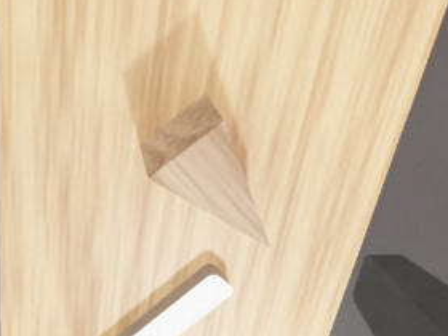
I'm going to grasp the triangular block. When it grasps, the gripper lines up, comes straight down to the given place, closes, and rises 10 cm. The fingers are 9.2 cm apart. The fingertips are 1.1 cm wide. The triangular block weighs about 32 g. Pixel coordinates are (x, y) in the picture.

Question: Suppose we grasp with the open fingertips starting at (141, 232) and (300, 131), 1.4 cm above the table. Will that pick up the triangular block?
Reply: Yes
